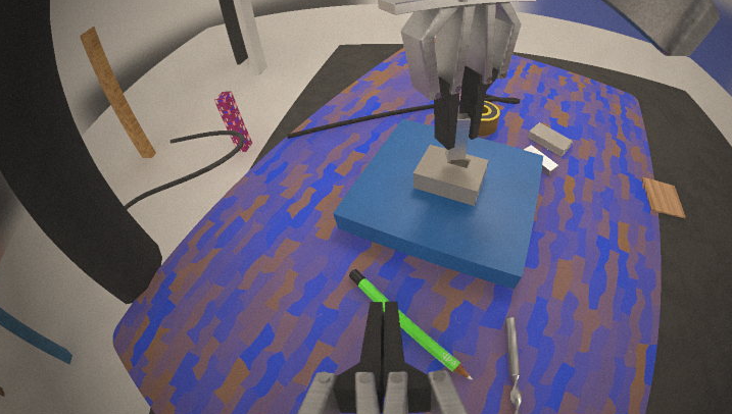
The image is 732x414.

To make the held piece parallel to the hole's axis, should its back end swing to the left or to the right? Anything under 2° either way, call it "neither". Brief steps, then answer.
Tip at [455, 156]
30 mm back along its center line: [458, 126]
If it were straight, that would be at [458, 126]
The difference has a component of 0.0 px to the left
At about 1.38 px/mm, that's 0.0 / 1.38 = 0.0 mm
Its back end leans asin(0.0 / 30) = 0° that way
Final answer: neither
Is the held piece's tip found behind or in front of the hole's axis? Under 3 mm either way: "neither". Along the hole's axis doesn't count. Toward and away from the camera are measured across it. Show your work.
Tip at [455, 156], hole at [459, 161]
Gap along the axis ≈ 8.4 mm
Pushed straight in, it lands at [454, 164]
Its miss has a component of 3.8 px toward the viewer
Scale that way ≈ 0.83 px/mm
Offset = 3.8 / 0.83 = 4.6 mm
Final answer: in front
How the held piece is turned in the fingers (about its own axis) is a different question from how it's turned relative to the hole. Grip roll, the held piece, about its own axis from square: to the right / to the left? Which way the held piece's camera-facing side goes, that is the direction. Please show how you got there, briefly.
Across its tip, its midline runs from [446, 157] to [463, 156]
Square in the fingers, that would run from [448, 159] to [461, 153]
So it's rolled about 24° to the left
Final answer: left
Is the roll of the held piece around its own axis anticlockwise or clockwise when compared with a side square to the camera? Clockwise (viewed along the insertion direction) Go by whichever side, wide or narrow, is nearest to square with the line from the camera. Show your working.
Across its tip, its midline runs from [446, 157] to [463, 156]
Square to the camera, that would run from [446, 155] to [463, 157]
So it's rolled about 17° anticlockwise
Final answer: anticlockwise
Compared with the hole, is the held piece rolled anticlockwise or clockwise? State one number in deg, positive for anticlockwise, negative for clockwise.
30
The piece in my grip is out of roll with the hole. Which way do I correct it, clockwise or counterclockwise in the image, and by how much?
Clockwise, by 30°.
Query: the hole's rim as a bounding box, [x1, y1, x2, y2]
[448, 155, 469, 167]
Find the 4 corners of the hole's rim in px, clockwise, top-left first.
[451, 155], [469, 160], [466, 167], [448, 162]
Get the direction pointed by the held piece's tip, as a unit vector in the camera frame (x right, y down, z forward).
[0.00, 0.67, 0.75]
